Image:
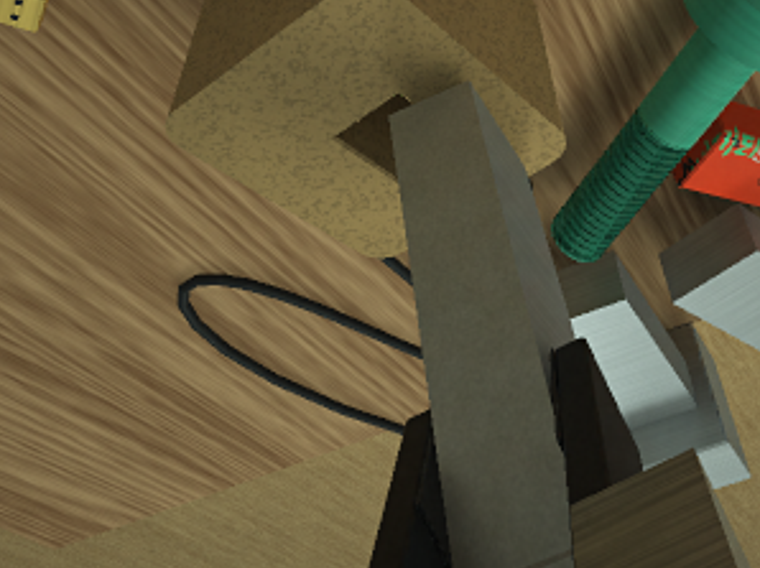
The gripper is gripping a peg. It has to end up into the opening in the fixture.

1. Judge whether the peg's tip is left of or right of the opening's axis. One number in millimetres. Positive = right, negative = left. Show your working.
Tip at x=460, y=142, opening at x=419, y=155
Gap along the axis ≈ 3.5 mm
Pushed straight in, it lands at x=459, y=131
Its miss has a component of 42.0 px right
Scale that way ≈ 4.32 px/mm
Offset = 42.0 / 4.32 = 9.7 mm
=> 9.7
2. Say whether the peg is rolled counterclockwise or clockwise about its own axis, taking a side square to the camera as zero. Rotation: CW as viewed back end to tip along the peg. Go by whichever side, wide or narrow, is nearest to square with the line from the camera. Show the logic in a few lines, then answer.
Across its tip, its midline runs from x=423, y=159 to x=498, y=126
Square to the camera, that would run from x=419, y=152 to x=501, y=132
So it's rolled about 15° counterclockwise
=> Counterclockwise
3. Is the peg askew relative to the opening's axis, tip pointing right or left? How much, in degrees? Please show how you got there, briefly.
Tip at x=460, y=142
50 mm back along its center line: x=508, y=353
If it were straight, that would be at x=478, y=353
The difference has a component of 30.8 px right
At about 5.58 px/mm, that's 30.8 / 5.58 = 5.5 mm
Its back end leans asin(5.5 / 50) = 6° that way, so its tip points left
=> Left, 6 deg
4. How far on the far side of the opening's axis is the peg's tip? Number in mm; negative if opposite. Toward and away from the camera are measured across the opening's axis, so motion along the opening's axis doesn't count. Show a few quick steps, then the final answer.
Tip at x=460, y=142, opening at x=419, y=155
Gap along the axis ≈ 3.5 mm
Pushed straight in, it lands at x=459, y=131
Its miss has a component of 20.6 px towards the camera
Scale that way ≈ 2.95 px/mm
Offset = 20.6 / 2.95 = 7.0 mm
=> -7.0
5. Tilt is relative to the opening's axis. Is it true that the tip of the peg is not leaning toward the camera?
No
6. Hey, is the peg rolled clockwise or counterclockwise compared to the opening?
Clockwise
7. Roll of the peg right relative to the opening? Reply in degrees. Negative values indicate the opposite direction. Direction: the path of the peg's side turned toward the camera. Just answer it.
16
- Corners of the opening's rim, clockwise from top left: x=335, y=138, x=398, y=95, x=497, y=170, x=437, y=207
